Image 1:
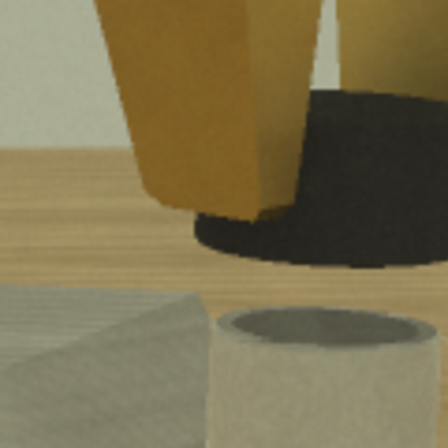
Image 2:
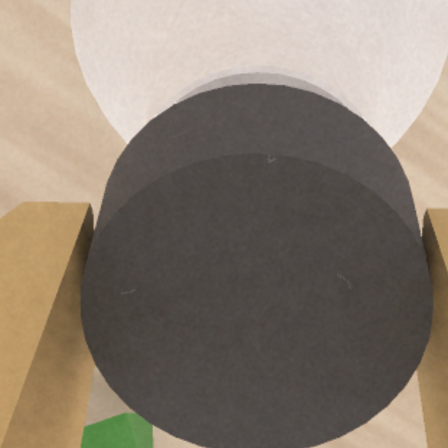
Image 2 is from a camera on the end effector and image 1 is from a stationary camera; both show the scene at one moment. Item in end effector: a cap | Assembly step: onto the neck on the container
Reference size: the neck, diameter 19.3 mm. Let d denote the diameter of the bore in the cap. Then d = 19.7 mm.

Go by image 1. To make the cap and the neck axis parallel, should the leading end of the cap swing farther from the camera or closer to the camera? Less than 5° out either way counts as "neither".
neither
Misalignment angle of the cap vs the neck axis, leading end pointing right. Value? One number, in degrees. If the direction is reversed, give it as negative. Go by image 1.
0
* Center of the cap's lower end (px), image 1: (330, 244)
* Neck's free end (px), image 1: (326, 326)
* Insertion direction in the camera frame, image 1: [-0.05, 0.97, 0.22]
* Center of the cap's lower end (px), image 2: (257, 228)
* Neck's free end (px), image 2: (258, 185)
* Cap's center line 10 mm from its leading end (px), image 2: (256, 301)
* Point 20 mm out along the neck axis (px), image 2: (256, 327)
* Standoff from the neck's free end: 7 mm
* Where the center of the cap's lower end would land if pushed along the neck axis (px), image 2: (258, 185)
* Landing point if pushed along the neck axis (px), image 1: (326, 326)
